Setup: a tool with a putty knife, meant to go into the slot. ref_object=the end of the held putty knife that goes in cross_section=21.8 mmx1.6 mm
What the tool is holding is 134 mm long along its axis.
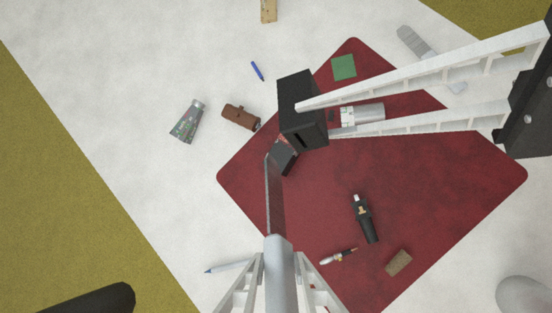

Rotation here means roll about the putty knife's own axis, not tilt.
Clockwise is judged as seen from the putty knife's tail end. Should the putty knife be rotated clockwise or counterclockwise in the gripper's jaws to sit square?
clockwise

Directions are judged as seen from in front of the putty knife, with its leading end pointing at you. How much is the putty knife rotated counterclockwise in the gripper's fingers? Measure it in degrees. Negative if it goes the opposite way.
-26
